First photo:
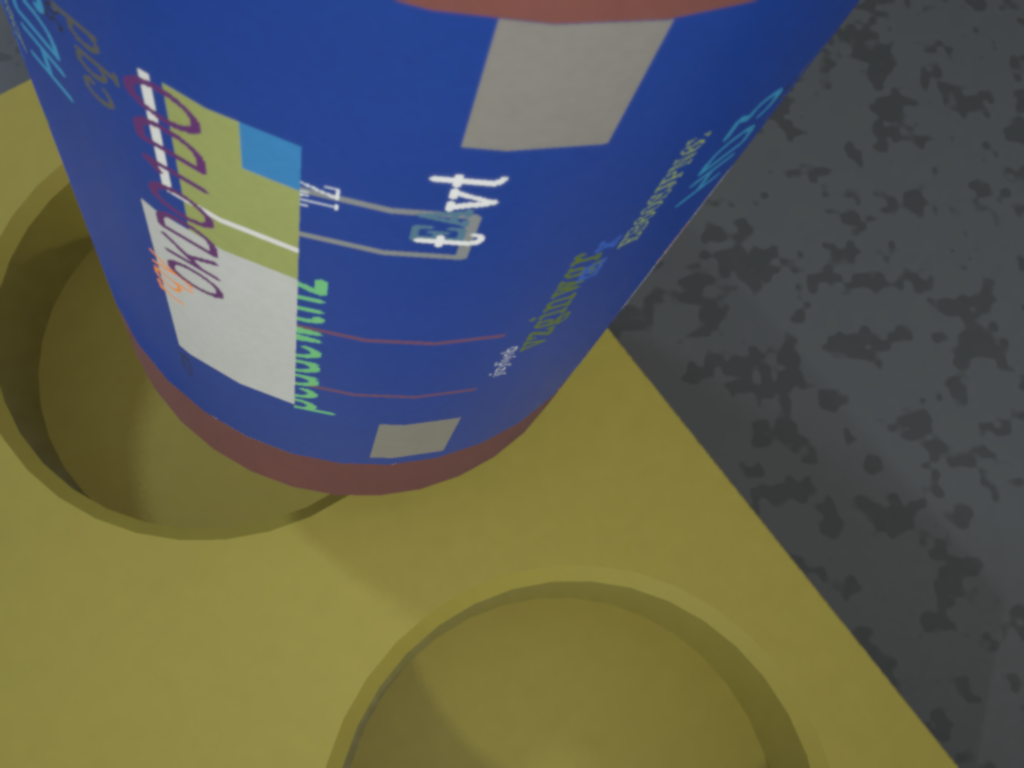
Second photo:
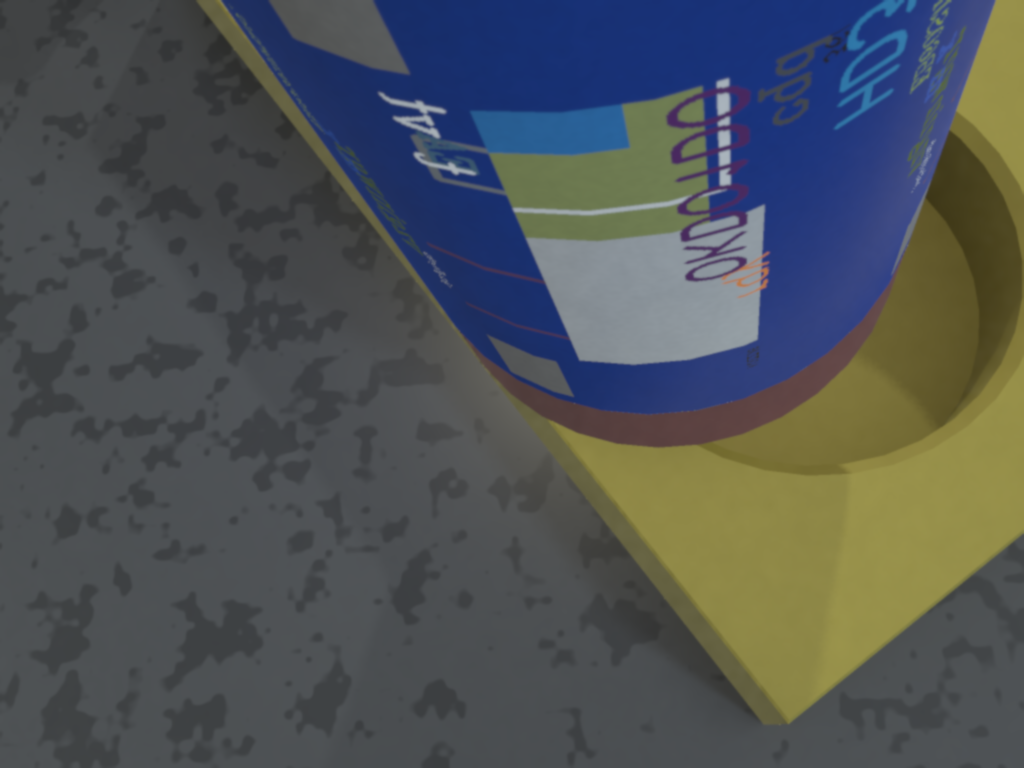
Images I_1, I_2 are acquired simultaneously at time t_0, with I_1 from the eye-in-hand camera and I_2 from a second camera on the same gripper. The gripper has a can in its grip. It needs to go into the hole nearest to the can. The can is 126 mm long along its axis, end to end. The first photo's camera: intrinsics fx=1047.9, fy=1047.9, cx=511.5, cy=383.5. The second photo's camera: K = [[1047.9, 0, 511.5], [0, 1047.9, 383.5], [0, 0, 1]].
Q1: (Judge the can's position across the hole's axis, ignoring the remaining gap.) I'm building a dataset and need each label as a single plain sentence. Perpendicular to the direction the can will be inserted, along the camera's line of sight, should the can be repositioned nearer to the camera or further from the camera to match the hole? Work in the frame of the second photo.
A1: It should be repositioned further from the camera.

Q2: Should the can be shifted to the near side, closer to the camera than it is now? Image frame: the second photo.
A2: No

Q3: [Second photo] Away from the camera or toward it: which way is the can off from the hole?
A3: toward

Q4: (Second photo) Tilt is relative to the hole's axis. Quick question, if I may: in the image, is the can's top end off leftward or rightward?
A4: It is off 7° leftward.

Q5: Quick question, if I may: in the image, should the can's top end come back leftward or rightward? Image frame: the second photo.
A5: It should come back 7° rightward.

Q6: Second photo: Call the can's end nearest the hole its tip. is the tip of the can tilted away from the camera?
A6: yes

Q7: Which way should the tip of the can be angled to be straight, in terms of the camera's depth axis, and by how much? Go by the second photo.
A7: Toward the camera, 3°

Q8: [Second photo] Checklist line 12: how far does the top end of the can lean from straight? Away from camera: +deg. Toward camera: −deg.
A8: -3°

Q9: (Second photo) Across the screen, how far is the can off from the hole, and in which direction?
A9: 20.7 mm to the left
